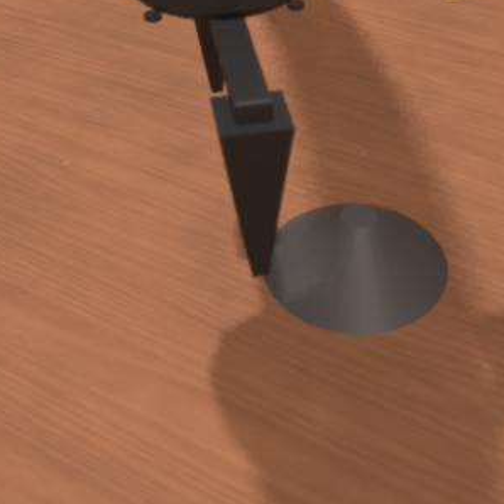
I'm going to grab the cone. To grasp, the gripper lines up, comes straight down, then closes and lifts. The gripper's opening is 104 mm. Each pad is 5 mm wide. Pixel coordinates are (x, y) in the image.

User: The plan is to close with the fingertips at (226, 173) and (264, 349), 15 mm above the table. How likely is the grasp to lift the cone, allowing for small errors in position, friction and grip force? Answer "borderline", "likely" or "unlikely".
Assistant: unlikely
